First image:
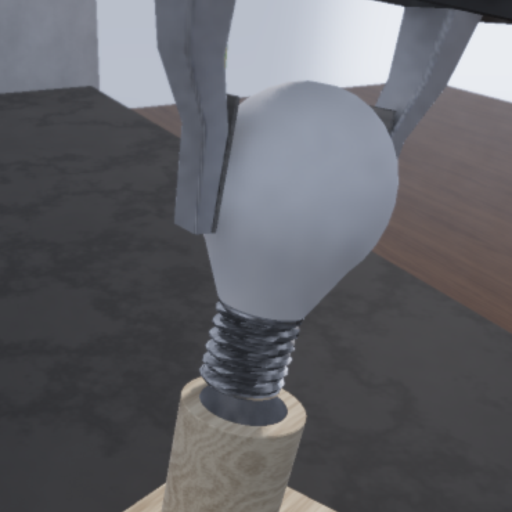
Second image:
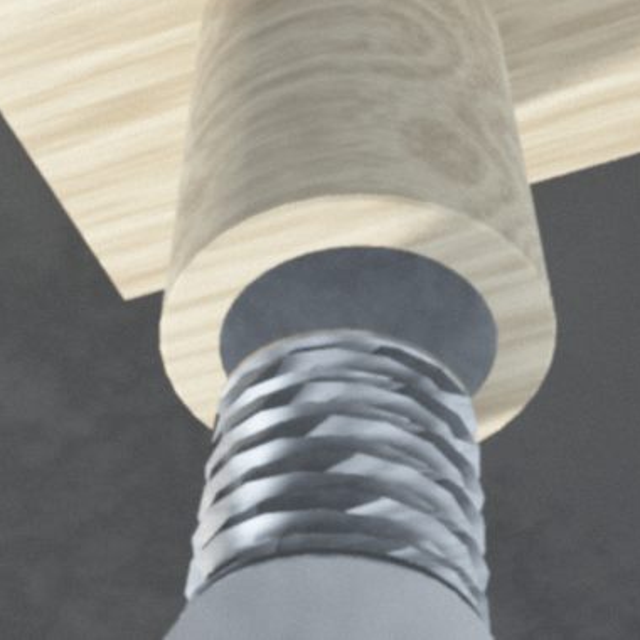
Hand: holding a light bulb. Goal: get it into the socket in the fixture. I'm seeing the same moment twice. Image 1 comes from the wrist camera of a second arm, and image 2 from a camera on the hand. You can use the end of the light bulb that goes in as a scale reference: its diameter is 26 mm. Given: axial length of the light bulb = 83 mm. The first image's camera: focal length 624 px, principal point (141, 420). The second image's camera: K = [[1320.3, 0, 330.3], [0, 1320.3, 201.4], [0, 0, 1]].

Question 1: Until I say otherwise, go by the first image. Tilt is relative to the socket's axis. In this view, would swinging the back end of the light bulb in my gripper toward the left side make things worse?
No

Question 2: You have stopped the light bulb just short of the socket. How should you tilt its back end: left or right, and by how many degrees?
Left, 3°

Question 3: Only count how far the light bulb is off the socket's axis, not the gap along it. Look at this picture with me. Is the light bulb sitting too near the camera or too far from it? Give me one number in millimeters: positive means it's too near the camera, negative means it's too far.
-4.3 mm

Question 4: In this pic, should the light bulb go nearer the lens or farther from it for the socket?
Nearer

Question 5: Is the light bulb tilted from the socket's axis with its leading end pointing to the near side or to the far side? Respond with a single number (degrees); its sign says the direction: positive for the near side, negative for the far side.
1

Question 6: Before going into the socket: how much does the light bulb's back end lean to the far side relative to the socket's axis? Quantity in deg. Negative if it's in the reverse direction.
1
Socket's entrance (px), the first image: (243, 402)
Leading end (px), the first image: (239, 382)
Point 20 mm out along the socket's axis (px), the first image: (257, 342)
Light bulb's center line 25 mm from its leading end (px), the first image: (261, 306)
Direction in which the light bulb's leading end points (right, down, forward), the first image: [-0.17, 0.85, 0.49]
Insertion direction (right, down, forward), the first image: [-0.11, 0.85, 0.51]
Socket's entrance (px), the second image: (358, 349)
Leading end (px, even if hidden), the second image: (346, 416)
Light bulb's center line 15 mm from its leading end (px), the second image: (339, 544)
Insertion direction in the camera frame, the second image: [-0.01, -0.64, 0.77]
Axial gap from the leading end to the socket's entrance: 4.4 mm
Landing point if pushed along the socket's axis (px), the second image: (345, 382)
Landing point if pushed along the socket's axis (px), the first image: (237, 394)
